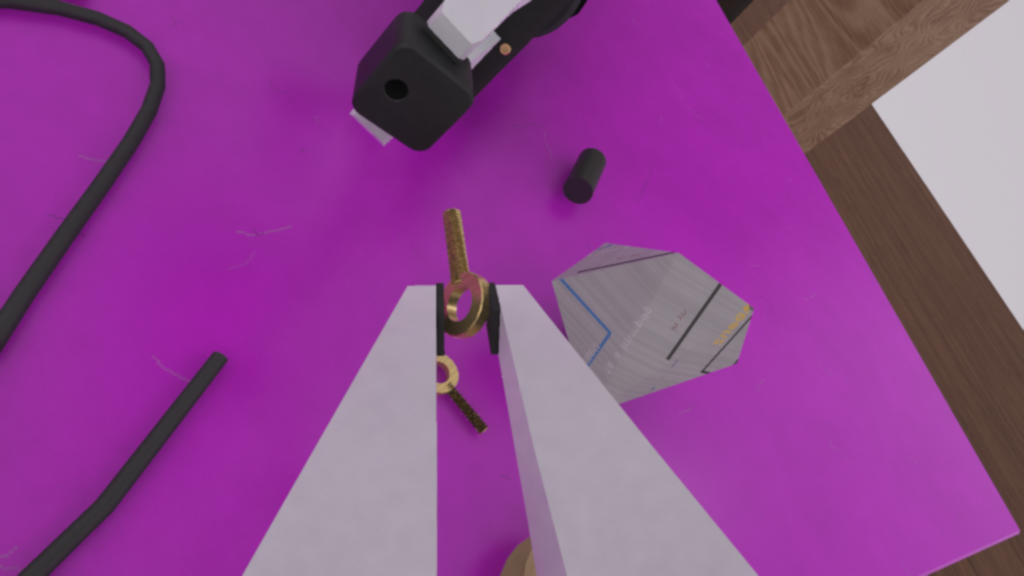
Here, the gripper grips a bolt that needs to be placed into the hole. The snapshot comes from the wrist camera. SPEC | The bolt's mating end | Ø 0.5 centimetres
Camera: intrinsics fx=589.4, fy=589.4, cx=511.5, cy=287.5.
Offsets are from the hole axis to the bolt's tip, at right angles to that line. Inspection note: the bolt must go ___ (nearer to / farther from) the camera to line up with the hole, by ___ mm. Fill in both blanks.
Nearer to, 28 mm

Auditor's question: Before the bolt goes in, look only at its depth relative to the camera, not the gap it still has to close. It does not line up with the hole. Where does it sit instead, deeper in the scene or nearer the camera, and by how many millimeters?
Deeper in the scene, 28 mm

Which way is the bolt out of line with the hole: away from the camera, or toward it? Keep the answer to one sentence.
It is out of line away from the camera.

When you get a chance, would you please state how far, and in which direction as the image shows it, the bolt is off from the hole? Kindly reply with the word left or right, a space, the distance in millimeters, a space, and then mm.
right 14 mm

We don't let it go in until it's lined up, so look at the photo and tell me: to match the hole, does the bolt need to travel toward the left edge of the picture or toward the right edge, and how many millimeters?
Toward the left edge, 14 mm

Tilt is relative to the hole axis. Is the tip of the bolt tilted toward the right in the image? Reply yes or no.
no

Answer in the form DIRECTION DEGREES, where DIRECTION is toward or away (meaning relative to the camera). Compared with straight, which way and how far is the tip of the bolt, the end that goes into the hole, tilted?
toward 12

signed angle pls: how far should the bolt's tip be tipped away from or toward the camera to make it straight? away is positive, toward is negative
+12°
